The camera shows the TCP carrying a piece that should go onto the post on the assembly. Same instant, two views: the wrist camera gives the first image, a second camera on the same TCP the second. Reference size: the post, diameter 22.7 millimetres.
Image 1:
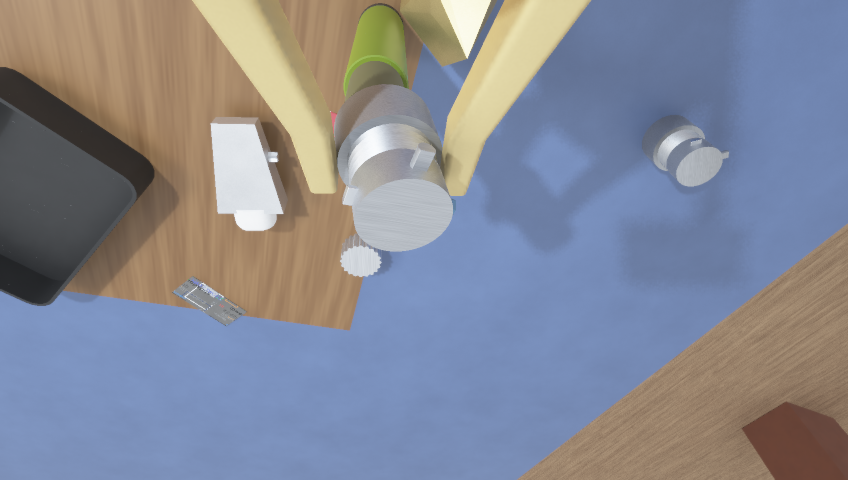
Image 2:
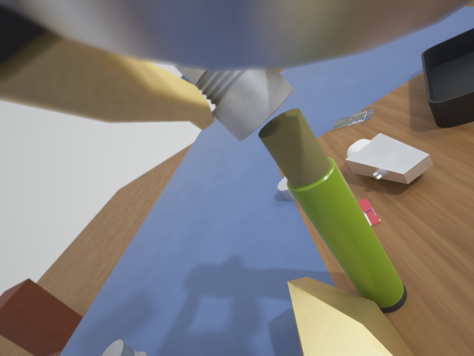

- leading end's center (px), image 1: (383, 129)
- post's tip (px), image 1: (373, 119)
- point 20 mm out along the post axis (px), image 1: (371, 143)
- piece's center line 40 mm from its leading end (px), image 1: (402, 208)
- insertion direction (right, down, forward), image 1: [-0.05, -0.61, 0.79]
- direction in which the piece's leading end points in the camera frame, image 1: [-0.18, -0.73, 0.66]
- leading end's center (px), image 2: (264, 115)
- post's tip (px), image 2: (278, 122)
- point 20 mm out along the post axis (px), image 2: (255, 86)
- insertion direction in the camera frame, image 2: [0.56, 0.74, 0.37]
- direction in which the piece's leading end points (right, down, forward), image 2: [0.70, 0.68, 0.21]
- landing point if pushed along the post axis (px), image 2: (272, 127)
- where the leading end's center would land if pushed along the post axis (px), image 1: (383, 121)
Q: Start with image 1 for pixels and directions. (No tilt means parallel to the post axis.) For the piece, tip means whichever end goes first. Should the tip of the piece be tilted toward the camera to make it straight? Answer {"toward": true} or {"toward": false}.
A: {"toward": false}
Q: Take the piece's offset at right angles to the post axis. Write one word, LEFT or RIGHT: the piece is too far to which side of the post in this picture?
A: RIGHT
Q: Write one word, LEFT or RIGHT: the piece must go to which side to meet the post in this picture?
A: LEFT
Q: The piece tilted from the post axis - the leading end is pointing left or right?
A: left
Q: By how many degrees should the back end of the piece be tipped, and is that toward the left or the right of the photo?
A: 9°, toward the left.
